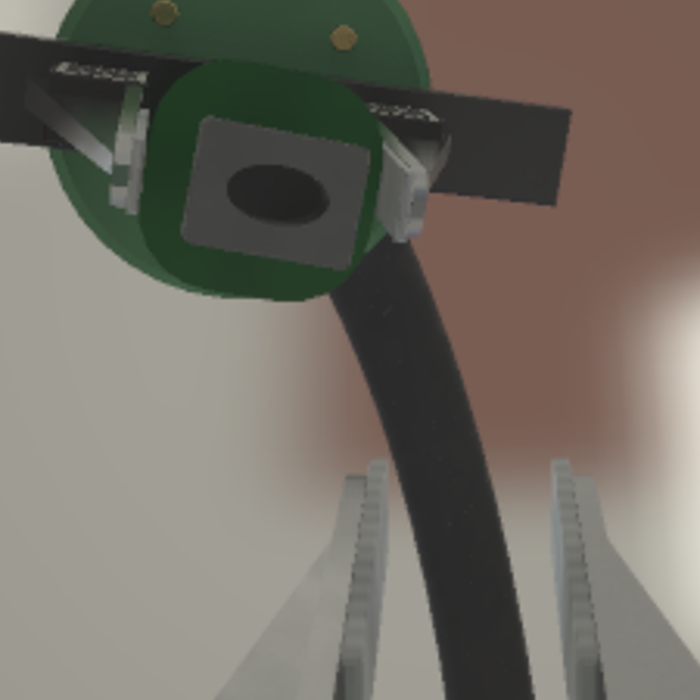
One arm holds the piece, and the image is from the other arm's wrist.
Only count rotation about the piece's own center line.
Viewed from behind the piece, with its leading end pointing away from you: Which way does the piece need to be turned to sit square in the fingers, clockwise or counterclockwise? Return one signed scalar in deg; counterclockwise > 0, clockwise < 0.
-4

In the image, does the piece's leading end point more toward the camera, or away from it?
Toward

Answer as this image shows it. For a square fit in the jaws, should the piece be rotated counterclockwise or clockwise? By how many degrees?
Counterclockwise, 4°

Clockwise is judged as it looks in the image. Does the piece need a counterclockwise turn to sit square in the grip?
Yes
